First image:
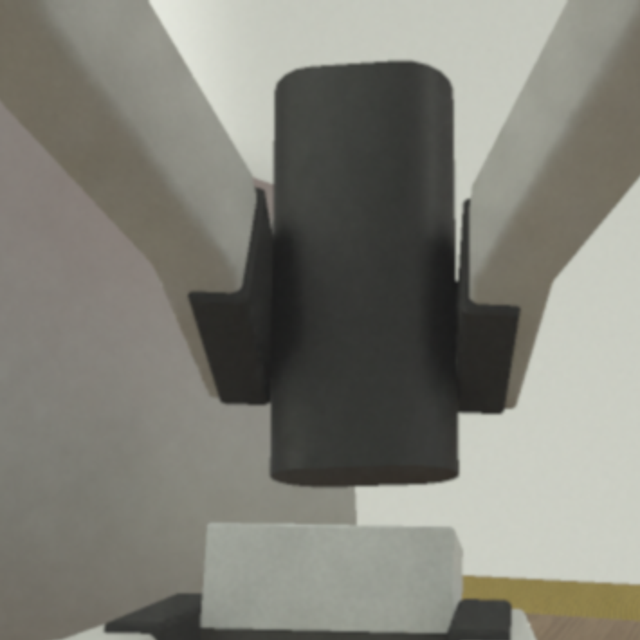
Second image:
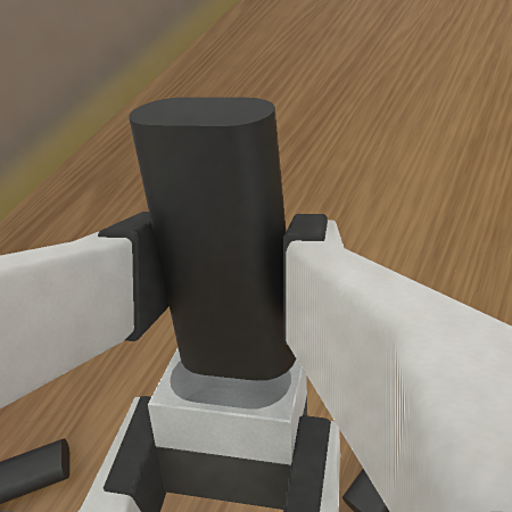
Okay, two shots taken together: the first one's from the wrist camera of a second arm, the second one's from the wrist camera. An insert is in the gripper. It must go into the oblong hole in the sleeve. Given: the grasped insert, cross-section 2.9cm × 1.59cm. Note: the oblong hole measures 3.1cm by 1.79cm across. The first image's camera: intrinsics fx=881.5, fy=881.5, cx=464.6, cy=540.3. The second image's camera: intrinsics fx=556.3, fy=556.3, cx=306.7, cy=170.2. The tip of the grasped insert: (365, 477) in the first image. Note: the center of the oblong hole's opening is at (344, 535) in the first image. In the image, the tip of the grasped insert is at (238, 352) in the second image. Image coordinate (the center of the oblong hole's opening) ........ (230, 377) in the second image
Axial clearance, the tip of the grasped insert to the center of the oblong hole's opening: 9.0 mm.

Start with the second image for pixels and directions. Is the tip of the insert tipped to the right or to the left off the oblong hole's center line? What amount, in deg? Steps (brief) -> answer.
Tip at (238, 352)
50 mm back along its center line: (210, 169)
If it were straight, that would be at (221, 167)
The difference has a component of 10.9 px to the left
At about 4.93 px/mm, that's 10.9 / 4.93 = 2.2 mm
Its rear end leans asin(2.2 / 50) = 3° that way, so its tip points to the right
Answer: 3 deg right
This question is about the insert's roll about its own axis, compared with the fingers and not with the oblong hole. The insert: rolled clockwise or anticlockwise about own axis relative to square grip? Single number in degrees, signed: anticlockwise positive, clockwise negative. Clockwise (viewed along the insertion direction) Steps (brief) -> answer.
Across its tip, its midline runs from (183, 347) to (295, 358)
Square in the fingers, that would run from (181, 352) to (296, 352)
So it's rolled about 7° clockwise
Answer: -7
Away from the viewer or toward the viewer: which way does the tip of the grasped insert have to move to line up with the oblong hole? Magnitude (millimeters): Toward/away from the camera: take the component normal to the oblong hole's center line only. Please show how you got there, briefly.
The second image: tip at (238, 352), oblong hole at (230, 377)
The first image: tip at (365, 477), oblong hole at (344, 535)
Let g be the gap along the axis, d the offset away from the second image's camera, and s the offset to the right in the second image
s ≈ 2.5 mm
In the second image it looks 5.3 mm out along the axis: 0.71 g + 0.71 d - 0.01 s = 5.3
In the first image it looks 9.1 mm out along the axis: 0.99 g - 0.14 d - 0.02 s = 9.1
Solving: g = 9.0 mm, d = -1.5 mm
Answer: 1.5 mm away
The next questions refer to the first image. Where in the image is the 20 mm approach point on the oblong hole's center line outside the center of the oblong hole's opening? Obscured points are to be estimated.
(350, 408)
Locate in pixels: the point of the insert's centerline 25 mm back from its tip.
(364, 319)
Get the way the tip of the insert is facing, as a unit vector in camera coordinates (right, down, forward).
[0.02, 0.99, -0.12]
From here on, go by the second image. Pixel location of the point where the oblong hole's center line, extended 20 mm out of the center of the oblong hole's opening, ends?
(224, 314)
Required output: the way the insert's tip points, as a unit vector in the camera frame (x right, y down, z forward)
[0.06, 0.90, 0.44]
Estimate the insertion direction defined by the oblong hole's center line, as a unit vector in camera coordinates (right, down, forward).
[0.02, 0.90, 0.43]
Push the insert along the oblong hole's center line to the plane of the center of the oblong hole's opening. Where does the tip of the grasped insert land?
(240, 380)
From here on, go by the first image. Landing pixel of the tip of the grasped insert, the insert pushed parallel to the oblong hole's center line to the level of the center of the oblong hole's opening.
(362, 535)
